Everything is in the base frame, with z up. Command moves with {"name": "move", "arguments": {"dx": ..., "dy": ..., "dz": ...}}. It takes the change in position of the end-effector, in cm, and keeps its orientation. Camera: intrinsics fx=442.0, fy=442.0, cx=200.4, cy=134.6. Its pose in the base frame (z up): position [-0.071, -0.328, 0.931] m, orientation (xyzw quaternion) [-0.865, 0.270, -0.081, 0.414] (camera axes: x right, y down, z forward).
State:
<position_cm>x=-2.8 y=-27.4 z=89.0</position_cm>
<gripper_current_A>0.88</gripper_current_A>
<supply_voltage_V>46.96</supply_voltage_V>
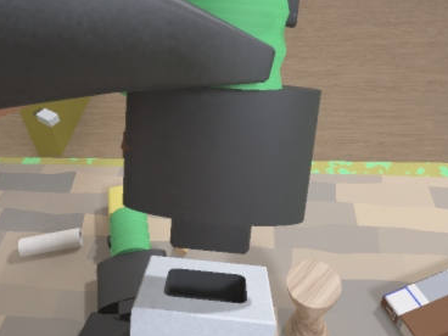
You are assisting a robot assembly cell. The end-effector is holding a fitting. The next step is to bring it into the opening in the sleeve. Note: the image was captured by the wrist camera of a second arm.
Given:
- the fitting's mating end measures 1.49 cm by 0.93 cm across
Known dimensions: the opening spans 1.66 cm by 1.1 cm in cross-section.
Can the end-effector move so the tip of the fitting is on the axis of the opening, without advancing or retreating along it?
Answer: {"name": "move", "arguments": {"dx": 0.1, "dy": 0.2, "dz": -0.1}}
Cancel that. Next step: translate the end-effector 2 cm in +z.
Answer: {"name": "move", "arguments": {"dx": 0.0, "dy": 0.0, "dz": 2.0}}
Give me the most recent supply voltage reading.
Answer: 46.96 V
